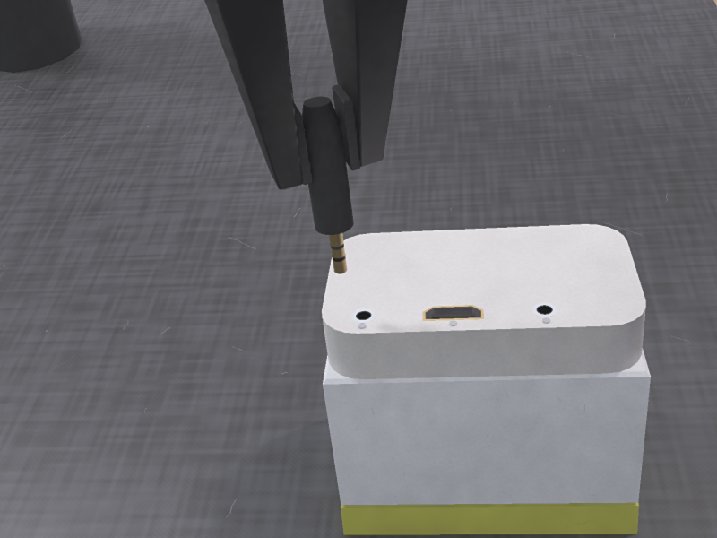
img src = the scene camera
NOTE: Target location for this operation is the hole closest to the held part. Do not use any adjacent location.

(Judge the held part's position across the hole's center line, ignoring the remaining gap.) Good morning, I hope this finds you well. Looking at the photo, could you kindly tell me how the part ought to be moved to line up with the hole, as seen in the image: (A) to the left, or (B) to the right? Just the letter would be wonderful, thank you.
B

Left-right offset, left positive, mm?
4.6 mm

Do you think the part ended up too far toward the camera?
No

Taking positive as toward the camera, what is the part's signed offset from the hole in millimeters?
-1.2 mm

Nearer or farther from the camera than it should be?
farther
